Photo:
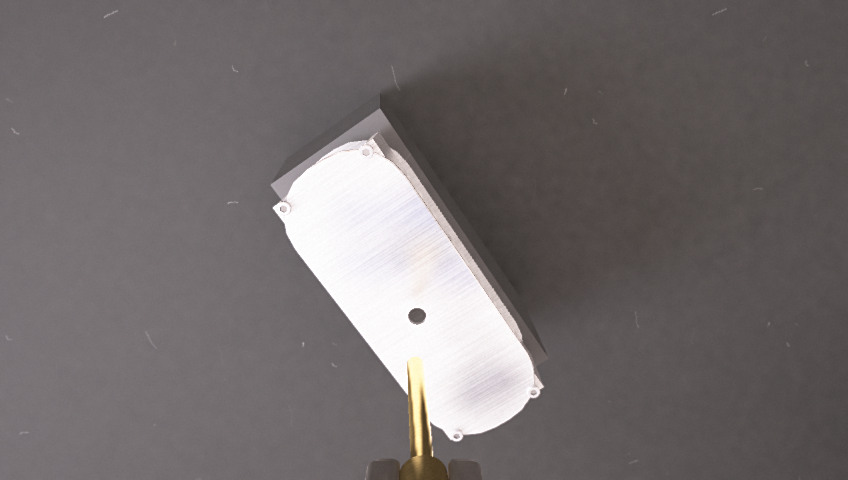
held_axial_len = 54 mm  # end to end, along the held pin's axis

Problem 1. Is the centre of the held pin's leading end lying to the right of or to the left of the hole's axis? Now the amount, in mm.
0.2 mm left
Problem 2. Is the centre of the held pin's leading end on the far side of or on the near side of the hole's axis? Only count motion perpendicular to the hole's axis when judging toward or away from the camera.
far side
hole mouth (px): [417, 316]
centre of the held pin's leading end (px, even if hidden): [415, 363]
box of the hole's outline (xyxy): [407, 307, 426, 324]
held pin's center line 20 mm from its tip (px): [418, 403]
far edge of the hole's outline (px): [416, 324]
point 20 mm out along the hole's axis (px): [416, 345]
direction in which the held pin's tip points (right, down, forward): [-0.05, -0.29, 0.96]
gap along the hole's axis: 24.3 mm
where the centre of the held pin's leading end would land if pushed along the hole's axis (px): [416, 325]
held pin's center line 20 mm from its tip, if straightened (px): [414, 403]
